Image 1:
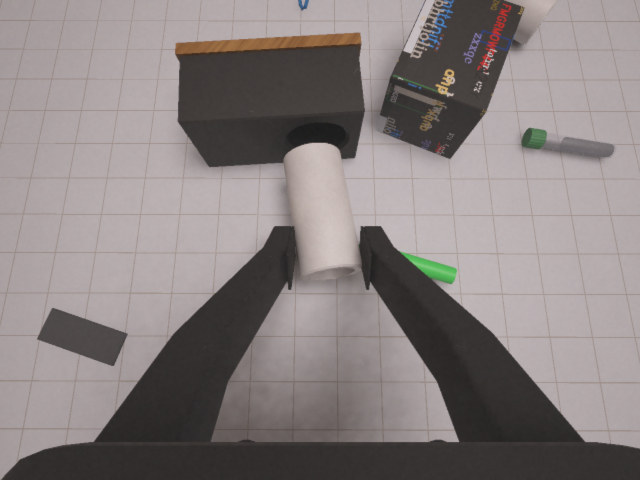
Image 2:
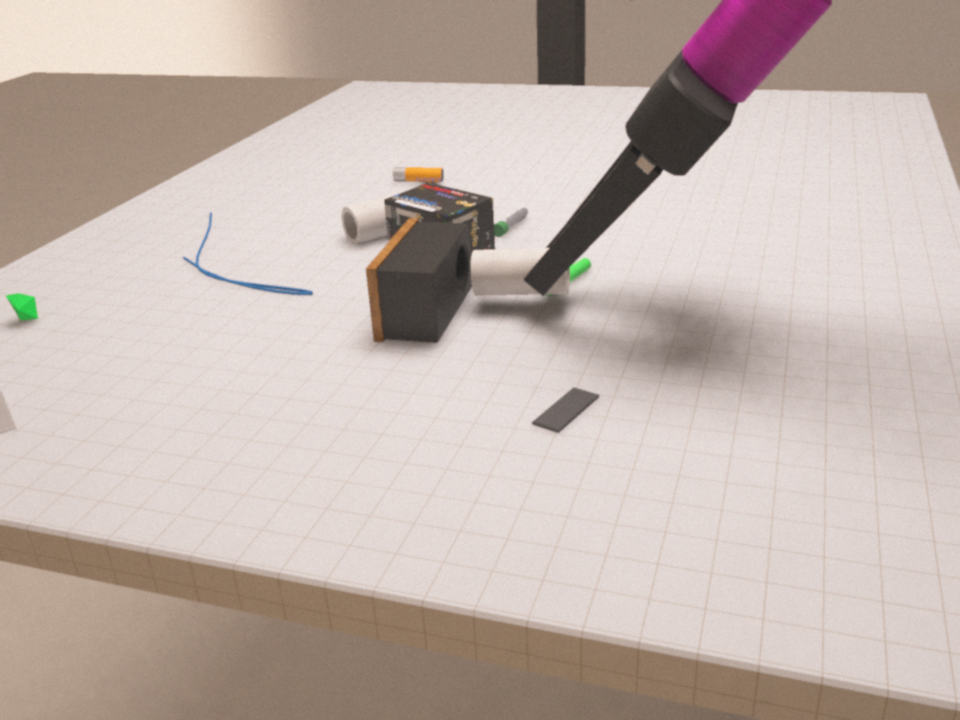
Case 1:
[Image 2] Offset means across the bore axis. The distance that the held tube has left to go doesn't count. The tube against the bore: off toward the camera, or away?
toward the camera
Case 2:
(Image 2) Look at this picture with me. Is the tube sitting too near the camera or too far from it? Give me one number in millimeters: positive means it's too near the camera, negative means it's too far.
+2.6 mm
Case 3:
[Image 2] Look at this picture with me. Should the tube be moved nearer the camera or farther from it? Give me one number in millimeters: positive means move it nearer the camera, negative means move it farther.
-2.6 mm
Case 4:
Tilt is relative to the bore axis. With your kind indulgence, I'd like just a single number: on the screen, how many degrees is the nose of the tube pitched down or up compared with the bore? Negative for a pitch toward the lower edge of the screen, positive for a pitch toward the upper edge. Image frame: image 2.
-5°
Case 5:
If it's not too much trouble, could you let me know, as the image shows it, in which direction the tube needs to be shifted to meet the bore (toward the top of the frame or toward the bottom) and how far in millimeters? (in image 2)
Toward the top of the frame, 3.6 mm
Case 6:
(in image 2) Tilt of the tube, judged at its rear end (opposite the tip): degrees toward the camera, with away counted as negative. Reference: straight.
-4°
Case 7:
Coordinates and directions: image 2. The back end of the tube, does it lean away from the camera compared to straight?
Yes
